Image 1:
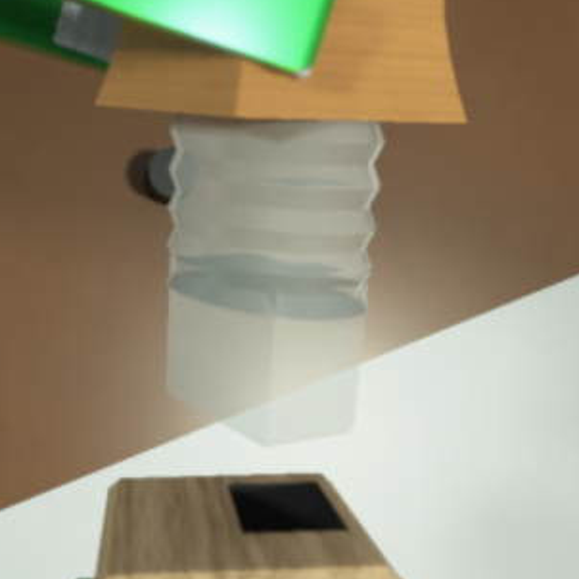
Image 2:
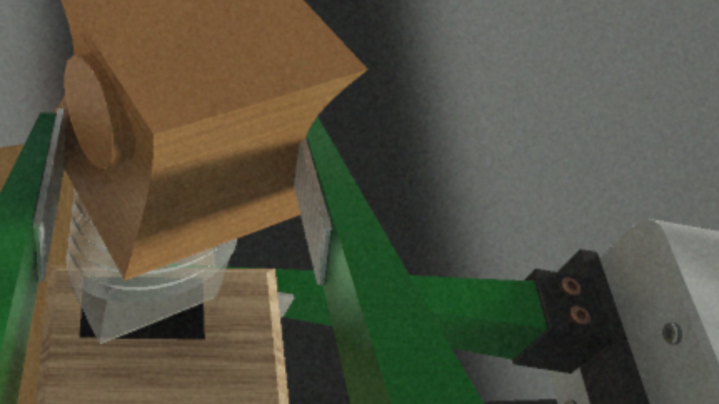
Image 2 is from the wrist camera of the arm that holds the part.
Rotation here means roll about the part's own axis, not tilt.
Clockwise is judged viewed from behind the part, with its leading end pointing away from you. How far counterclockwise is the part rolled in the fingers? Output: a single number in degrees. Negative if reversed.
28
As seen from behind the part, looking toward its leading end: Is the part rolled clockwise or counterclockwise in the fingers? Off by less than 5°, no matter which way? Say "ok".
Counterclockwise
